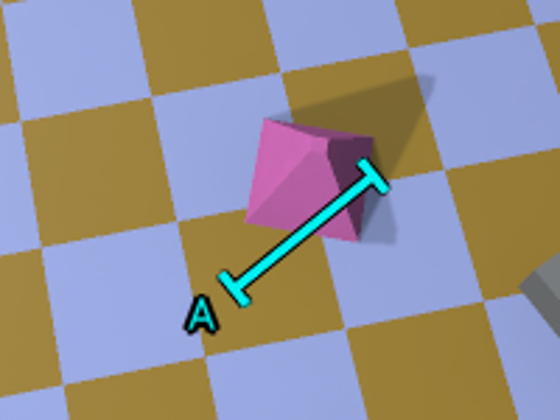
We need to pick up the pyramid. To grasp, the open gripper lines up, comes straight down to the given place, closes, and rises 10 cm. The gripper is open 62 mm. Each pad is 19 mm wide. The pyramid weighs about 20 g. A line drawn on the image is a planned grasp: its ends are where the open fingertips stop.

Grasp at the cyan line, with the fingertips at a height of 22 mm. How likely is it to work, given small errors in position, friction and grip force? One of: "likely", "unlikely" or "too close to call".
unlikely
